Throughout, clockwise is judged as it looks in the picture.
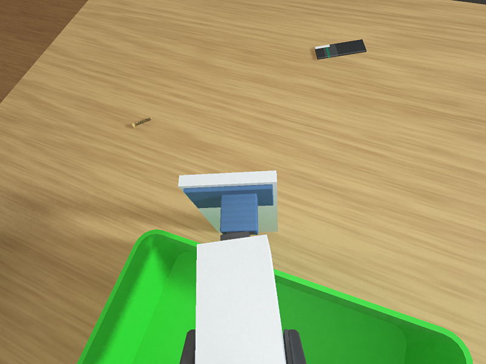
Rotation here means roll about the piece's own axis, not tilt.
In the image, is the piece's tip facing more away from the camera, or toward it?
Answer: Away

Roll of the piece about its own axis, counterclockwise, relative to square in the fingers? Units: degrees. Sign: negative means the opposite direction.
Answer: 9
